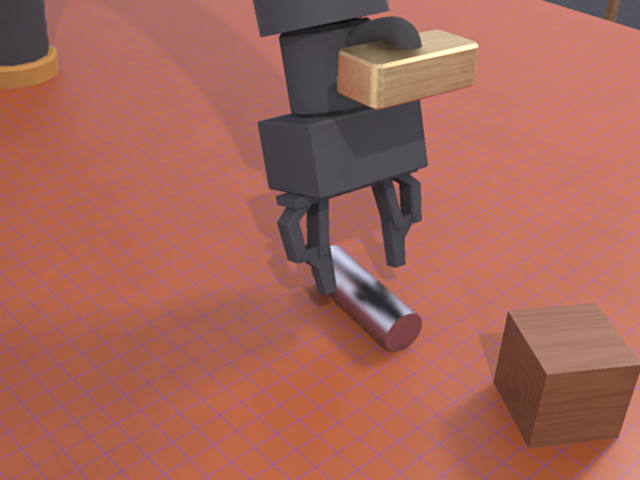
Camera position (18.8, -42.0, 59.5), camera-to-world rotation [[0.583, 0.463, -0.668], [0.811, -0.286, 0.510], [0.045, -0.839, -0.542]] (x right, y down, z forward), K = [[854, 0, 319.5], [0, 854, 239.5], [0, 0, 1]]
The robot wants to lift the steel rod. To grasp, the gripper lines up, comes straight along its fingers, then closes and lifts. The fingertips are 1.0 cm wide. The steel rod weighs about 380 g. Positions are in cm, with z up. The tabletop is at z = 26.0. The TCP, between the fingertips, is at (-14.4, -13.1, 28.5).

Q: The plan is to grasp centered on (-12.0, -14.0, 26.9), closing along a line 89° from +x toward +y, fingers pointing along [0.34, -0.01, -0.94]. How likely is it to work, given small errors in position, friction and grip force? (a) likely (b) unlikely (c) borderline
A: a
